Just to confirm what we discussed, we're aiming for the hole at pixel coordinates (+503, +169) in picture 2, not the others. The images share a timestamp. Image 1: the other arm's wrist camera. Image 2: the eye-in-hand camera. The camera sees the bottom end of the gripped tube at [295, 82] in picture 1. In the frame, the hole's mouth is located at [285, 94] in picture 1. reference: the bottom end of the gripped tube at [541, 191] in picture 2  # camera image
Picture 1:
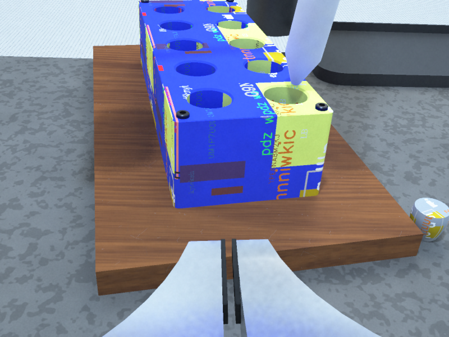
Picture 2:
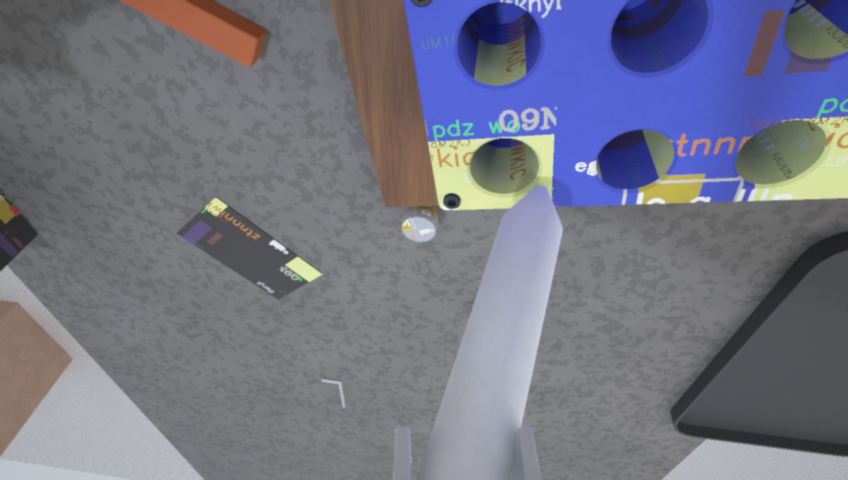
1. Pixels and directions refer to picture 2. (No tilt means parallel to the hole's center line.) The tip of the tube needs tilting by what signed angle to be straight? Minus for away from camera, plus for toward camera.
-3°
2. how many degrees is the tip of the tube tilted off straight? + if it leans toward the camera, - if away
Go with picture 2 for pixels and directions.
+3°
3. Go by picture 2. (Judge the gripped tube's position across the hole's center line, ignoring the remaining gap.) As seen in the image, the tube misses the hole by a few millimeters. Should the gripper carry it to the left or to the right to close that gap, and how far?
To the left, 13 mm
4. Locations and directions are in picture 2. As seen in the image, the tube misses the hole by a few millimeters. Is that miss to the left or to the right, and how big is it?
To the right, 13 mm
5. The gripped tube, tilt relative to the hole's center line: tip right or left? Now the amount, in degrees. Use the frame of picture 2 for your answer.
Right, 12 degrees
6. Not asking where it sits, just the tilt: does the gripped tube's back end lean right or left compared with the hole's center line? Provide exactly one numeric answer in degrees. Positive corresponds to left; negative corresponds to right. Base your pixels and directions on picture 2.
12
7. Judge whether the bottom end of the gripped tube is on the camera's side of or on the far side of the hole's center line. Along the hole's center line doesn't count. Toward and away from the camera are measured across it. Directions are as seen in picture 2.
Far side
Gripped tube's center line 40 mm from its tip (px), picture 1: [313, 19]
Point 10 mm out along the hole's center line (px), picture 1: [287, 76]
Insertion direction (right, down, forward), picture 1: [-0.05, 0.84, 0.54]
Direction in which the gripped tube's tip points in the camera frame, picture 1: [-0.14, 0.71, 0.69]
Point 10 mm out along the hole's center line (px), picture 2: [503, 186]
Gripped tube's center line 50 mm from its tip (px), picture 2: [510, 302]
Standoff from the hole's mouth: 1 mm
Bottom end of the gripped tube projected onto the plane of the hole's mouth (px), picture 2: [540, 189]
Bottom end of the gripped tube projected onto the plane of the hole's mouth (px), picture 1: [295, 84]
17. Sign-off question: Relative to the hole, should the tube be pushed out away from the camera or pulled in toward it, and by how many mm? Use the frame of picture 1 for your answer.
In toward the camera, 16 mm
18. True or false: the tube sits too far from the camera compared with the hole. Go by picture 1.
True
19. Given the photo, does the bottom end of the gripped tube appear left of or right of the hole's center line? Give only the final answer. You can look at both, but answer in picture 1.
Right
